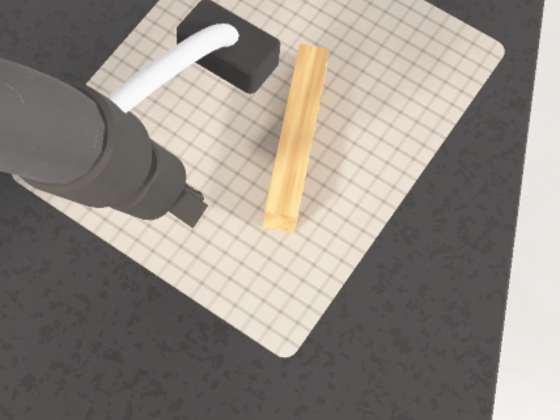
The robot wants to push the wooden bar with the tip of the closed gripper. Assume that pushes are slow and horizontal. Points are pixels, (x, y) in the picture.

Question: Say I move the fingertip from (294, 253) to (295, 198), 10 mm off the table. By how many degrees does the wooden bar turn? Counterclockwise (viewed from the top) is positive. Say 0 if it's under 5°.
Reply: 0
